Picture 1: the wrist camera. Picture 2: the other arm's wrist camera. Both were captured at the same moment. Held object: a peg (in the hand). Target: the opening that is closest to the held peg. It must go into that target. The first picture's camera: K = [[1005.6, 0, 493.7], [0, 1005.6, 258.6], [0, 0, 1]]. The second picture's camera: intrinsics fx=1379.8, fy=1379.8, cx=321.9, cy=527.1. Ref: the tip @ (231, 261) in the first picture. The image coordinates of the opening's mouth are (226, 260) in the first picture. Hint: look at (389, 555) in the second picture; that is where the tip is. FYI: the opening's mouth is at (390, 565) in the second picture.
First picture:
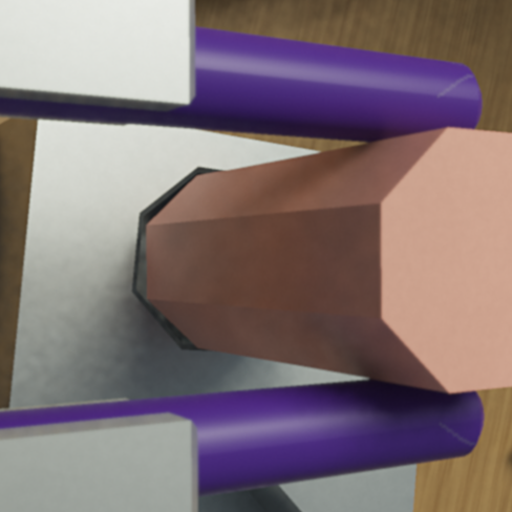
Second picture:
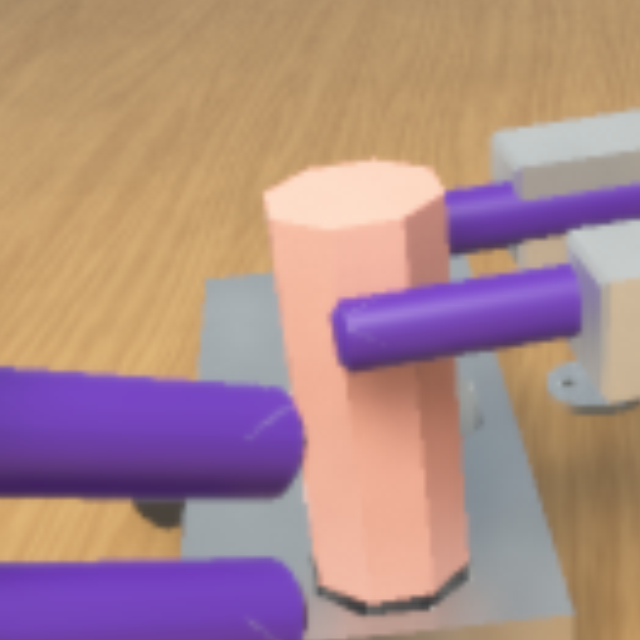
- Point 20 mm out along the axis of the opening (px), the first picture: (278, 260)
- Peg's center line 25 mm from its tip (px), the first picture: (299, 261)
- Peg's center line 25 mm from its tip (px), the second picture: (378, 442)
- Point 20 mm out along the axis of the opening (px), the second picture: (381, 476)
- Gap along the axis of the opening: 2 mm
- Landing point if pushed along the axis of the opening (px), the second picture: (390, 564)
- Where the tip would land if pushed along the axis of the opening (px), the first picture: (226, 261)
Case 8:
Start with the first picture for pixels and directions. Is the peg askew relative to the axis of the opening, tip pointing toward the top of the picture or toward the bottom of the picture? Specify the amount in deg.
0°
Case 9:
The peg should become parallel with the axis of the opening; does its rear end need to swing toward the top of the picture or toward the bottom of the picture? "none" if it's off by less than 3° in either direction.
none
